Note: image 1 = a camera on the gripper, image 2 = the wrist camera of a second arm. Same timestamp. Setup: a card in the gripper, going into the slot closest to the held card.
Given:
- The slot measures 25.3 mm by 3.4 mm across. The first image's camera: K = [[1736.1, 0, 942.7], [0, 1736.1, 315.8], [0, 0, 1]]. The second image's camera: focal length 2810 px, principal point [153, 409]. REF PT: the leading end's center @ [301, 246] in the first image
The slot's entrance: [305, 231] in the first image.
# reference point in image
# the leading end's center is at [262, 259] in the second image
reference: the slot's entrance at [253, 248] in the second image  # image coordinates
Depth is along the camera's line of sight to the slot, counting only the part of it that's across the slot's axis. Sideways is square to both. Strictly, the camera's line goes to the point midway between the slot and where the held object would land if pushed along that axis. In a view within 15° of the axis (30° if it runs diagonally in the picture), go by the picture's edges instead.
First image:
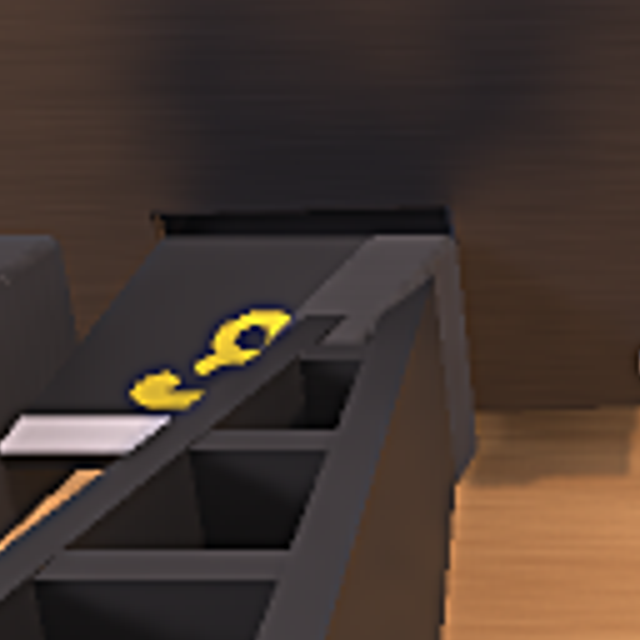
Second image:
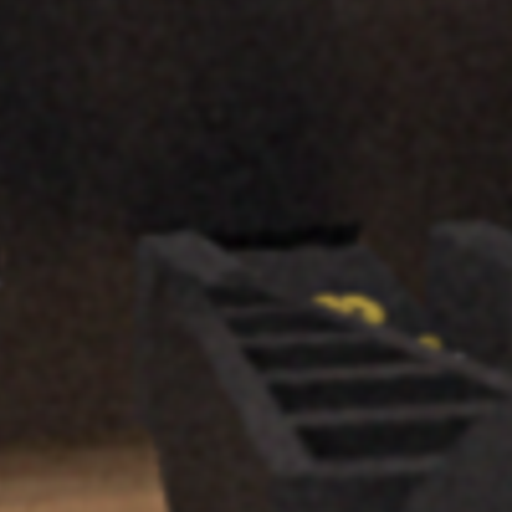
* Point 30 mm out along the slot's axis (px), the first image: [206, 426]
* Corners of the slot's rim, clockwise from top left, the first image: [157, 218], [444, 210], [450, 243], [167, 251]
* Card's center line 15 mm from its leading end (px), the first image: [243, 336]
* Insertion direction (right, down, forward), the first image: [-0.06, -0.54, 0.84]
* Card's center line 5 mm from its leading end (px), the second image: [276, 277]
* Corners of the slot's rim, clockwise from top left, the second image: [143, 241], [362, 226], [359, 255], [141, 270]
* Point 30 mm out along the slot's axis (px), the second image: [358, 366]
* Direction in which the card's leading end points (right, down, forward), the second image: [-0.26, -0.43, 0.86]
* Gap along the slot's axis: 2.4 mm
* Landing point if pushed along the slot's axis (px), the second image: [254, 250]
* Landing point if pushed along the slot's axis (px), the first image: [307, 233]
